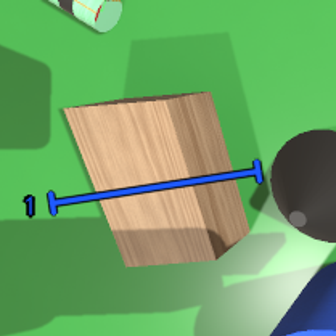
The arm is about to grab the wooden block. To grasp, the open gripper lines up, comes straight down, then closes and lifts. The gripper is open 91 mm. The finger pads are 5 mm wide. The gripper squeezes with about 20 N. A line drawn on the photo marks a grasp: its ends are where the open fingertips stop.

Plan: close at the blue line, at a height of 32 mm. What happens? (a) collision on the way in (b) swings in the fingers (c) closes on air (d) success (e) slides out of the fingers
d
